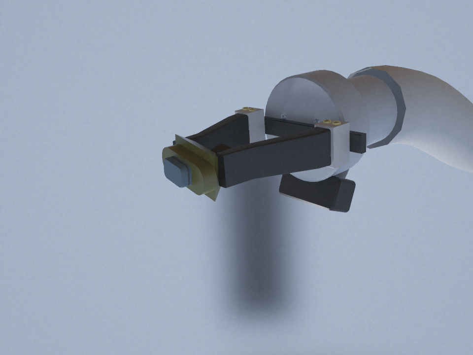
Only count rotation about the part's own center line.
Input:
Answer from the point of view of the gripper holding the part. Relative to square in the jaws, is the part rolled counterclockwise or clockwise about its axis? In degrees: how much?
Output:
8° counterclockwise
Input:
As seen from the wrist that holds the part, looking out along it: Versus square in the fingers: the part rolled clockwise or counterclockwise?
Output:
Counterclockwise
